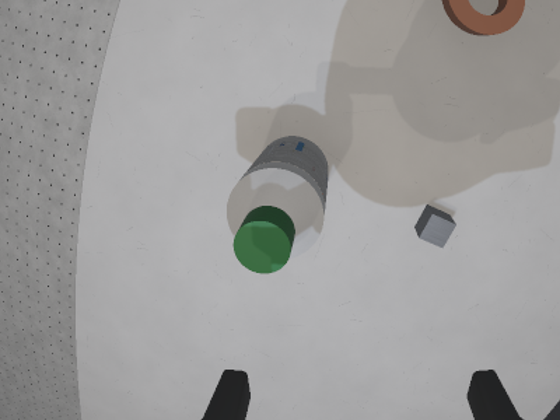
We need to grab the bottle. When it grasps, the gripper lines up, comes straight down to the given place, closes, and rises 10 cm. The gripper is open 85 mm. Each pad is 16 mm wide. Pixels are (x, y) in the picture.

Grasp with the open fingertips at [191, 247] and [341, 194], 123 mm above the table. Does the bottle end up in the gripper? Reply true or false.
true
